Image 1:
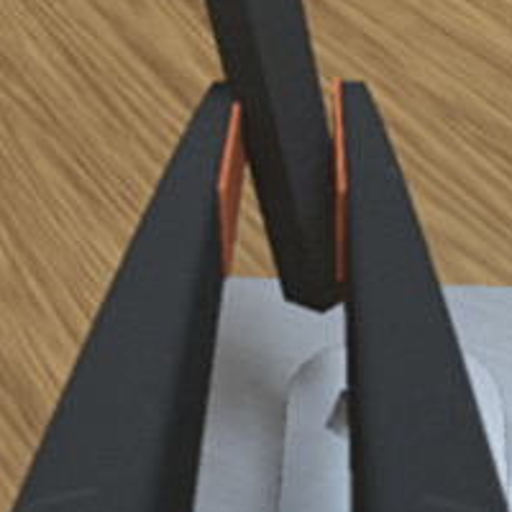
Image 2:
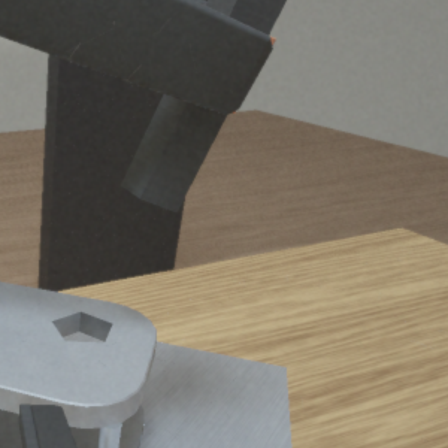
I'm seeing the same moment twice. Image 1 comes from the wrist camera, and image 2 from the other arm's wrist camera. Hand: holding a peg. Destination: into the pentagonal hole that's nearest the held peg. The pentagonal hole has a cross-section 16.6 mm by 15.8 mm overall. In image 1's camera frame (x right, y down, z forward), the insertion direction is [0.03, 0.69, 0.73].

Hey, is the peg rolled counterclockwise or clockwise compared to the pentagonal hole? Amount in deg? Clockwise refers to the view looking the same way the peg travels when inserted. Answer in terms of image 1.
2.9 degrees counterclockwise
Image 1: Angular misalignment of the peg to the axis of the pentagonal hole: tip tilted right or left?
Right
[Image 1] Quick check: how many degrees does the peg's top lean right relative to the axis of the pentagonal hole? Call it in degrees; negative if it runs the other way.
-12.1
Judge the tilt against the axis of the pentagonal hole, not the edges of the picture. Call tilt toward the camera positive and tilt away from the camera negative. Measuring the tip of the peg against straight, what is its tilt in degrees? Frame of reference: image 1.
+17.6°
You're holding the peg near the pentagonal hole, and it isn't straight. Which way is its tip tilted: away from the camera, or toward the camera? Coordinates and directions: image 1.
toward
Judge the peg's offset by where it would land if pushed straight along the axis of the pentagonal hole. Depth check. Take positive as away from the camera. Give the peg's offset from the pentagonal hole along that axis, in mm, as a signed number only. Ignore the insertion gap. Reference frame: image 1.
+12.1
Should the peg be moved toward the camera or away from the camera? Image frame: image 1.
toward the camera
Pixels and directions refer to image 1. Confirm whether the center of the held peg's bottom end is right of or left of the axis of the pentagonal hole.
Left
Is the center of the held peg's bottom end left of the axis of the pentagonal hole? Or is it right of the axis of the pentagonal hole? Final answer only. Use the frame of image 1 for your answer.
Left
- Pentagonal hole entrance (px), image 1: (362, 417)
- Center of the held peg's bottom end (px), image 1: (323, 287)
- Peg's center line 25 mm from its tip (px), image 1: (298, 183)
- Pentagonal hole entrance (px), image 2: (82, 327)
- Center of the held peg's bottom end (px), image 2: (151, 198)
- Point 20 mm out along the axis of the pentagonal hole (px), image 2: (88, 260)
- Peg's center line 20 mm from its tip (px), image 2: (189, 121)
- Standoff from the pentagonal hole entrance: 34.8 mm
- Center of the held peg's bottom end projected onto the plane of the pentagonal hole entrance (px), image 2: (135, 319)
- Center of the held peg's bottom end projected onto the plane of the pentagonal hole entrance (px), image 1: (321, 367)
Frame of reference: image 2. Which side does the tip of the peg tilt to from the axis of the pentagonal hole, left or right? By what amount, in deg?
19.1 degrees left
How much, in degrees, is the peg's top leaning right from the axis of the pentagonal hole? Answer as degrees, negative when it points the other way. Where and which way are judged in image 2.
19.1
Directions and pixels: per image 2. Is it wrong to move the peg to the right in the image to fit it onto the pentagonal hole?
Yes
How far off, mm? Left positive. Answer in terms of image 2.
-13.7 mm
